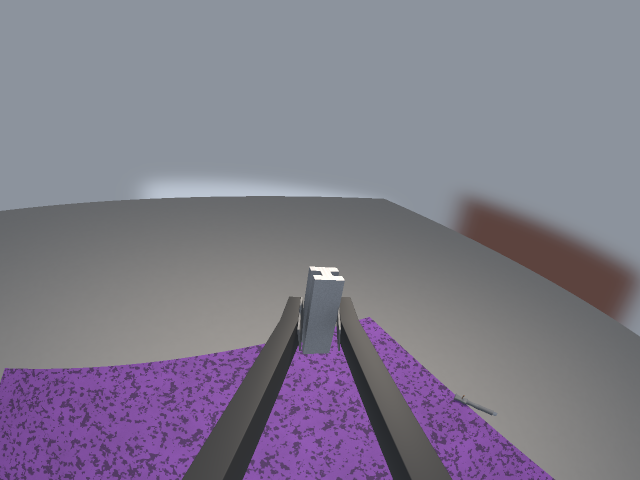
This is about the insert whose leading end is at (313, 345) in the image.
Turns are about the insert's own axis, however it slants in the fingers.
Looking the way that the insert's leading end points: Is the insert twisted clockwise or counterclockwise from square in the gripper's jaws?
counterclockwise
